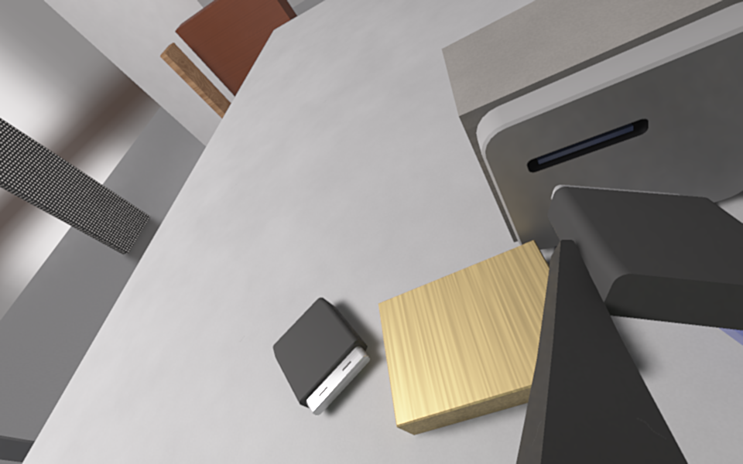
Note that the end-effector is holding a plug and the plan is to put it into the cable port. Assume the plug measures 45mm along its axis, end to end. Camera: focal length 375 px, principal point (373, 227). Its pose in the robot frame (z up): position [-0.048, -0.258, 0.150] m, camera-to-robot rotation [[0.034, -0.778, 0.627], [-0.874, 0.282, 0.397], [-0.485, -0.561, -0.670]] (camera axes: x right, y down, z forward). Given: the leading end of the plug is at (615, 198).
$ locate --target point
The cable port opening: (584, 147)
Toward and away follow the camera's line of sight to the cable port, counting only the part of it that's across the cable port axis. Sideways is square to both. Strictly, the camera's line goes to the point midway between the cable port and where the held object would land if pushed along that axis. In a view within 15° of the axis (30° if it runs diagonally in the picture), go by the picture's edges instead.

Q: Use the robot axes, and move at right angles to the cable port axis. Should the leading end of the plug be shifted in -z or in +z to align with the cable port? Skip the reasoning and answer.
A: +z

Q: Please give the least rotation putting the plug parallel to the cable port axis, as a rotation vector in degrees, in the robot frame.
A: [1, -21, -2]

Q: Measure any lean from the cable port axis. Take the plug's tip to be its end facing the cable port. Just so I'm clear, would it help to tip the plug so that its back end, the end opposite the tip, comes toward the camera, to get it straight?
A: No

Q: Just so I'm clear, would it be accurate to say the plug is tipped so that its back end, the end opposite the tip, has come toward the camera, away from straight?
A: Yes

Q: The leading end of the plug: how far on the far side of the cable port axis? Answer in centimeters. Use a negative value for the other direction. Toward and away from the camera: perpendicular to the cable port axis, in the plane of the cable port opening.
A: 0.34

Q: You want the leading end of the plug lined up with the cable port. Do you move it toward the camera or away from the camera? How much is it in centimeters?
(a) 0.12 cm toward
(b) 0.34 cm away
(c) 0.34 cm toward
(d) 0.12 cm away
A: c

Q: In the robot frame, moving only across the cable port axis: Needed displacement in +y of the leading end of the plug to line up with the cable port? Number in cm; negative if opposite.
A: 0.10

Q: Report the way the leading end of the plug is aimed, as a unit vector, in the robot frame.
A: [0.93, 0.07, -0.35]

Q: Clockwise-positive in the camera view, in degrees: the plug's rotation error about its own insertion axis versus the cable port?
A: 29.0°

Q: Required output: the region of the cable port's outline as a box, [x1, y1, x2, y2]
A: [527, 118, 648, 172]

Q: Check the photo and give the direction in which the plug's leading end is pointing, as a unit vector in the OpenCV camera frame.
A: [0.14, -0.51, 0.85]

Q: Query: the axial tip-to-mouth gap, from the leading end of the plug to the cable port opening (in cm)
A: 1.99

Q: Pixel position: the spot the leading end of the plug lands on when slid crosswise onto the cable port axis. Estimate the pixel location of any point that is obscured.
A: (610, 192)

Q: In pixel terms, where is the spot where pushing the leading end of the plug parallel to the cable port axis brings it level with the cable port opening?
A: (589, 153)

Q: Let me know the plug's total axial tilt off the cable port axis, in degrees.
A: 20.7
